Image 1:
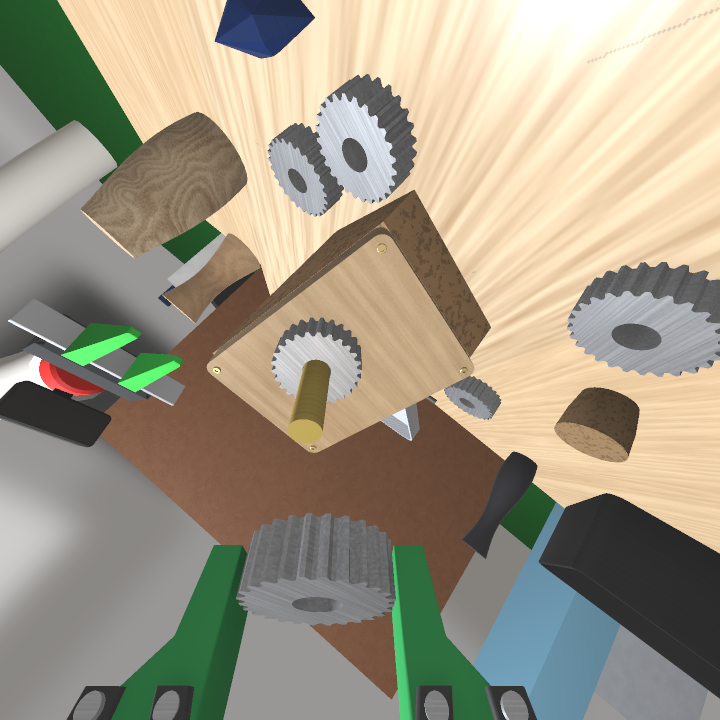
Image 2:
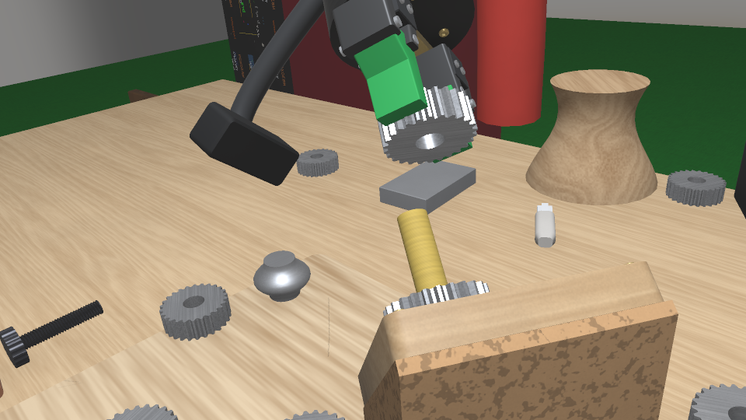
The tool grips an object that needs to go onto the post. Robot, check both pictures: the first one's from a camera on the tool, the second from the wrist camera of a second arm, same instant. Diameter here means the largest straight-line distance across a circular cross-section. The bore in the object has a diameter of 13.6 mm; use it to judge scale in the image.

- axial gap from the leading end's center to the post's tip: 33 mm
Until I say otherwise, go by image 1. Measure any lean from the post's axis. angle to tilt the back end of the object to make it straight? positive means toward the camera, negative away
+3.0°
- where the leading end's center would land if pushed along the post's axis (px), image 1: [330, 457]
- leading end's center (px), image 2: [430, 141]
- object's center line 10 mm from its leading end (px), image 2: [425, 122]
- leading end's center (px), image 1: [321, 546]
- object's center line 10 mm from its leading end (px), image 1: [318, 585]
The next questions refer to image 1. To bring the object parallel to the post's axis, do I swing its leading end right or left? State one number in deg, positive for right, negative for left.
+1.1
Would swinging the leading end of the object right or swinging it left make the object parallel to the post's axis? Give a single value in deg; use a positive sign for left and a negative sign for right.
-1.1
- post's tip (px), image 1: [305, 431]
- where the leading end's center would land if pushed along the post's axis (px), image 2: [450, 207]
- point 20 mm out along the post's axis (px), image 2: [400, 174]
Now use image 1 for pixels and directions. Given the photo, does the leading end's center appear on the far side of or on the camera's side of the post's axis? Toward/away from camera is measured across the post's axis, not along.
far side
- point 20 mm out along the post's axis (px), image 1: [295, 480]
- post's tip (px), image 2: [411, 215]
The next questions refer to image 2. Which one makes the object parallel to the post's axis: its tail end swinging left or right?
left
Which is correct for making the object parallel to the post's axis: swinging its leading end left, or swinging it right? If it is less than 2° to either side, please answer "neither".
right
